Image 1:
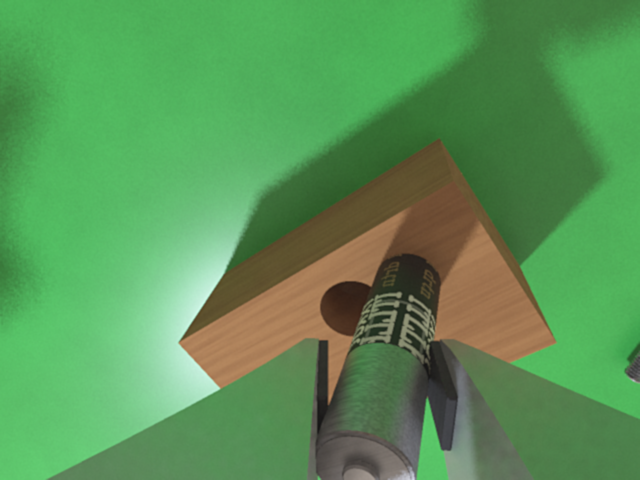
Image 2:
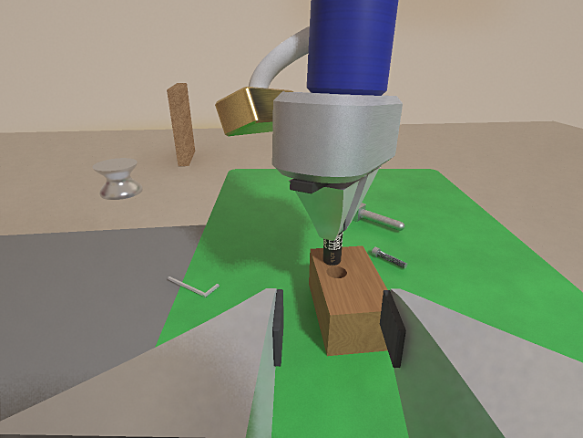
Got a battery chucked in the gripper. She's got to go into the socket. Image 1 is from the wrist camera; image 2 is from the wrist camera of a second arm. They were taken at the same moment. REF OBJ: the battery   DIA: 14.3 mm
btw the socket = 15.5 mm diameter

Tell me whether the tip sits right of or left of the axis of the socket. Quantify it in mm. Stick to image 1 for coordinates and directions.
right, 12.1 mm

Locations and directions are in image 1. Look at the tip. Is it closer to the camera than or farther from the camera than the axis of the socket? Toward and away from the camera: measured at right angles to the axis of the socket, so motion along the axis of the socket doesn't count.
closer

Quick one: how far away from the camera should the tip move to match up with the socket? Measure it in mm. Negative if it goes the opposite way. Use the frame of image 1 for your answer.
9.2

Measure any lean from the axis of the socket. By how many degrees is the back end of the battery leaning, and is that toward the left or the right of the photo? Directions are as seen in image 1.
8°, toward the left.

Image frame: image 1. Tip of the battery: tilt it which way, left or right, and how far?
8° to the left

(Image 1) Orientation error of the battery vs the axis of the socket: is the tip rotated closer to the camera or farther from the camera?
closer

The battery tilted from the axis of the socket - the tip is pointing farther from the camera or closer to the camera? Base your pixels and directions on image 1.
closer
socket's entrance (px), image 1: (352,309)
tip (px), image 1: (407,281)
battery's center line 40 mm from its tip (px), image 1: (375,416)
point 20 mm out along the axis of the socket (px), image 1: (344,364)
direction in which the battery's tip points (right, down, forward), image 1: [0.28, -0.44, 0.86]
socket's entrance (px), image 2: (336,272)
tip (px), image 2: (332,259)
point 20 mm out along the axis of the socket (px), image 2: (338,249)
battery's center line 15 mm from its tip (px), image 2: (332,245)
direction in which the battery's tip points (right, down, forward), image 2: [0.03, 0.82, 0.58]
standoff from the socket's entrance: 1.1 mm
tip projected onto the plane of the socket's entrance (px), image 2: (331,260)
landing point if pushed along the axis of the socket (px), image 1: (407,278)
